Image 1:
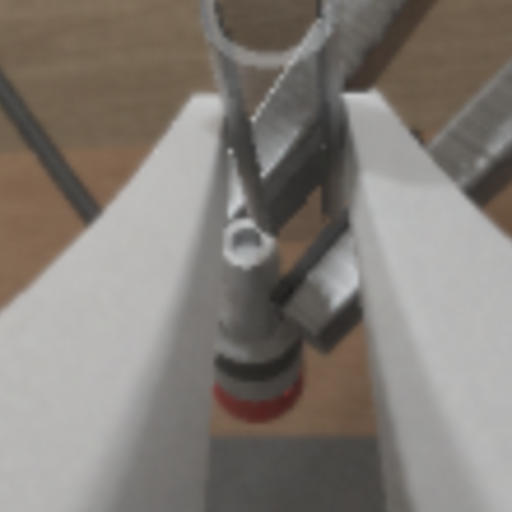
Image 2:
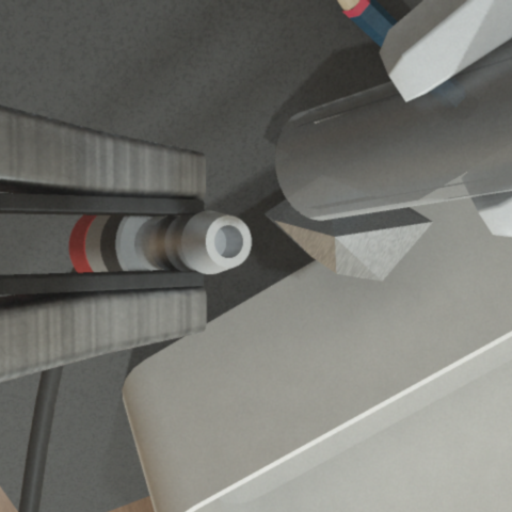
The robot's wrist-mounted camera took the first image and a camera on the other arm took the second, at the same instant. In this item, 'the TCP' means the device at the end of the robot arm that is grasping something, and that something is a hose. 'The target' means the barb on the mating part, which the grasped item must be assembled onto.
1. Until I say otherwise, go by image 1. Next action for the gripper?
Tilt the hose's back end 3° to the right and 8° away from the viewer, pivoting on its leading end. Shift the hose 6.6 mm to the left and 4.9 mm away from the viewer. Then slide it straight on.

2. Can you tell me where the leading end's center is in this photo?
x=294, y=195

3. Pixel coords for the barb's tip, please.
x=246, y=242

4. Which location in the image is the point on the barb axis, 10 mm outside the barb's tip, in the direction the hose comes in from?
x=243, y=208

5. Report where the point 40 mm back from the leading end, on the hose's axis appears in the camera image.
x=275, y=52

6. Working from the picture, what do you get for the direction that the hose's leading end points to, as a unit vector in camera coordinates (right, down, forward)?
[0.07, 0.42, 0.90]

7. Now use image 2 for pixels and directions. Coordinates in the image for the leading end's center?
x=315, y=165

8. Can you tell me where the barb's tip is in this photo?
x=228, y=241

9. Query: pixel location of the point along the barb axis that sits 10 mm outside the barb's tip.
x=266, y=240

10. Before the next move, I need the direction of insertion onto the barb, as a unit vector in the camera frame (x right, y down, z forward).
[-0.41, -0.04, 0.91]

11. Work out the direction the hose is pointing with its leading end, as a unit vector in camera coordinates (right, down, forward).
[-0.53, 0.03, 0.85]

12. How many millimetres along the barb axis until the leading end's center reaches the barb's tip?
22.1 mm

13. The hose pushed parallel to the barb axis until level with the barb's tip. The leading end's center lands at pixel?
x=221, y=183

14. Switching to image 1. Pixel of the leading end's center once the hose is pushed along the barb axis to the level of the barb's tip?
x=296, y=272

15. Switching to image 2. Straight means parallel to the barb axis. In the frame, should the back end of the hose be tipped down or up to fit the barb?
down

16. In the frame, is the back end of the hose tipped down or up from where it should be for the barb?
up
